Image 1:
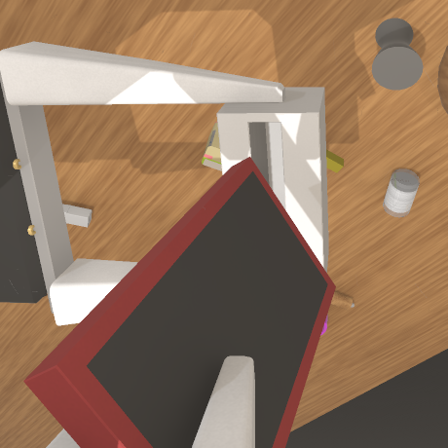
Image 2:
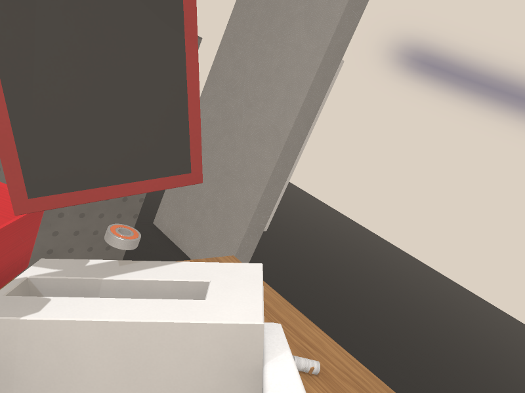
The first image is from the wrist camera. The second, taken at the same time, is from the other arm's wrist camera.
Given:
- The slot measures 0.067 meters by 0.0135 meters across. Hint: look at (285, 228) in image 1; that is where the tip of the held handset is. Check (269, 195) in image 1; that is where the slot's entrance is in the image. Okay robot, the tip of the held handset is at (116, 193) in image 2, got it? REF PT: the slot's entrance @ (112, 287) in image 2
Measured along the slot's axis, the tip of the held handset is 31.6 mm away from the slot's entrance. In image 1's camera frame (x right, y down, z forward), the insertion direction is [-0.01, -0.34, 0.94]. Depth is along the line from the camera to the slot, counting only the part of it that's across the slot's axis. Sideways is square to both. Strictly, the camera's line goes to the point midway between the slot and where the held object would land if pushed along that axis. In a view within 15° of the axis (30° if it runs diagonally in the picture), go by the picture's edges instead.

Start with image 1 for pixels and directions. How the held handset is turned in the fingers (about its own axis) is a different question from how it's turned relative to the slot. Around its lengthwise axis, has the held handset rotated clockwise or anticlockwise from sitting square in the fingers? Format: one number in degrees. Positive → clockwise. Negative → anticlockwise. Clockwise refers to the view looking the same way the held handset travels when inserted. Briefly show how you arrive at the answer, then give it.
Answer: Across its tip, its midline runs from (240, 161) to (326, 290)
Square in the fingers, that would run from (280, 152) to (288, 296)
So it's rolled about 30° anticlockwise
Answer: -30

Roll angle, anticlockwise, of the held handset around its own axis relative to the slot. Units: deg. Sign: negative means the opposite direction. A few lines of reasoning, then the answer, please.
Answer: Across its tip, its midline runs from (240, 161) to (326, 290)
Matched to the slot, that would run from (280, 152) to (288, 296)
So it's rolled about 30° anticlockwise
Answer: +30

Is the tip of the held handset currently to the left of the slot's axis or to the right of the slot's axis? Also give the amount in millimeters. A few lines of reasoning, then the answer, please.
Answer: Tip at (285, 228), slot at (269, 195)
Gap along the axis ≈ 31.6 mm
Pushed straight in, it lands at (293, 195)
Its miss has a component of 22.8 px to the right
Scale that way ≈ 2.28 px/mm
Offset = 22.8 / 2.28 = 10.0 mm
Answer: Right, 10.0 mm

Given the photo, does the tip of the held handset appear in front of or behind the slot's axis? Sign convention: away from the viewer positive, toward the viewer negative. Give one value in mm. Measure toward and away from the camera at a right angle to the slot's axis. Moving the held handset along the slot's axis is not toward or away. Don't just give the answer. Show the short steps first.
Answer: Image 1: tip at (285, 228), slot at (269, 195)
Image 2: tip at (116, 193), slot at (112, 287)
Let g be the gap along the axis, d the offset away from image 1's camera, and s the offset to the right in image 1
s ≈ 10.0 mm
In image 1 it looks 10.0 mm out along the axis: 0.42 g + 0.9 d - 0.04 s = 10.0
In image 2 it looks 32.6 mm out along the axis: 0.89 g - 0.29 d + 0.35 s = 32.6
Solving: g = 31.6 mm, d = -3.2 mm
Answer: -3.2

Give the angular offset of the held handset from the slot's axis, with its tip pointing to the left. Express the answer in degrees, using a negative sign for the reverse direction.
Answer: -8

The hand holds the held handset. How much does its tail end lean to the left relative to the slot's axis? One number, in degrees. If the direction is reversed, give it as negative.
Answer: +8
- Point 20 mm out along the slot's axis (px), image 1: (262, 215)
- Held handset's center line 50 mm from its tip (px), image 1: (243, 301)
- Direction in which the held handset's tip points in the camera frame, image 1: [0.13, -0.34, 0.93]
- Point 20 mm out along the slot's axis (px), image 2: (108, 234)
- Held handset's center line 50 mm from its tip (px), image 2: (96, 43)
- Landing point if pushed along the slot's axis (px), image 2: (122, 273)

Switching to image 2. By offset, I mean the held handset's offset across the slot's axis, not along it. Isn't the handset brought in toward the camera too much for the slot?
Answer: No

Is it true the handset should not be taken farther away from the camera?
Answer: Yes
